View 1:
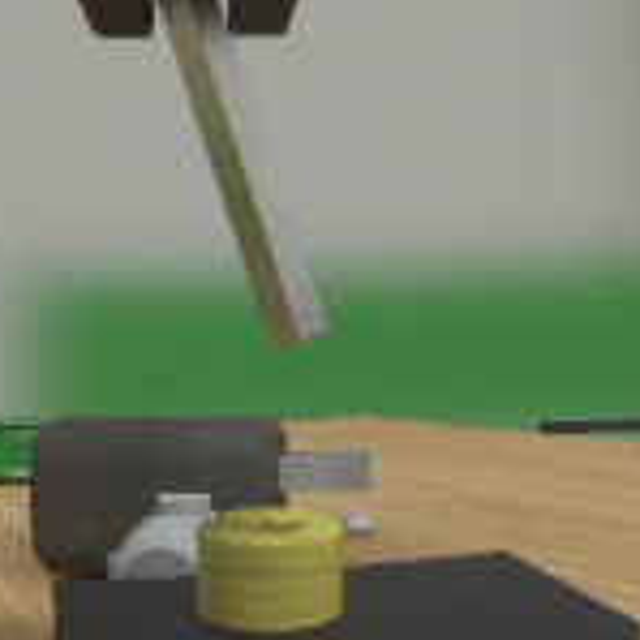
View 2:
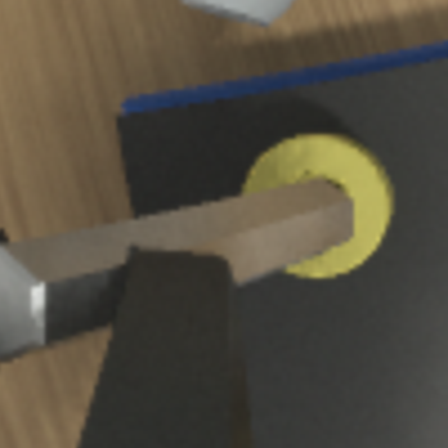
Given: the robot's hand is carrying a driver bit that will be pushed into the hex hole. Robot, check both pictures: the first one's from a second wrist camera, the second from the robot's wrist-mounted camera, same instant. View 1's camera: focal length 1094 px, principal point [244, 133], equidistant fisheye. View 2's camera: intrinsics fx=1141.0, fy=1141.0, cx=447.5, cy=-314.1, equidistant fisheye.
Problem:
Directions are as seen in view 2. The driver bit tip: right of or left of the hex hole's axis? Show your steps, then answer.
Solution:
Tip at [322, 215], hex hole at [314, 207]
Gap along the axis ≈ 21.9 mm
Pushed straight in, it lands at [344, 198]
Its miss has a component of 30.1 px right
Scale that way ≈ 8.6 px/mm
Offset = 30.1 / 8.6 = 3.5 mm
Answer: right

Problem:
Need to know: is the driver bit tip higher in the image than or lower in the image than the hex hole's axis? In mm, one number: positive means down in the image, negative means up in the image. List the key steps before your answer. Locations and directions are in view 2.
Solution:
Tip at [322, 215], hex hole at [314, 207]
Gap along the axis ≈ 21.9 mm
Pushed straight in, it lands at [344, 198]
Its miss has a component of 9.7 px up in the image
Scale that way ≈ 8.34 px/mm
Offset = 9.7 / 8.34 = 1.2 mm
Answer: -1.2

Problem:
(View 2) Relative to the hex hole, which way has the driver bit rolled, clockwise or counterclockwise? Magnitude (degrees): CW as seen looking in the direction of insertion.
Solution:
clockwise, 12 degrees

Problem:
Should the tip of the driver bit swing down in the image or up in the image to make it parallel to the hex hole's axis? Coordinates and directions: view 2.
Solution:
down
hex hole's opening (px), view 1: [269, 523]
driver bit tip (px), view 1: [299, 338]
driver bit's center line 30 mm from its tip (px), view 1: [218, 94]
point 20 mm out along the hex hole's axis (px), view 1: [270, 355]
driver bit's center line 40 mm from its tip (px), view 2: [71, 287]
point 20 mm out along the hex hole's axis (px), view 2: [289, 223]
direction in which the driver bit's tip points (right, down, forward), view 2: [0.32, 0.28, 0.90]
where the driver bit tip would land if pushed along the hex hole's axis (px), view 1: [299, 521]
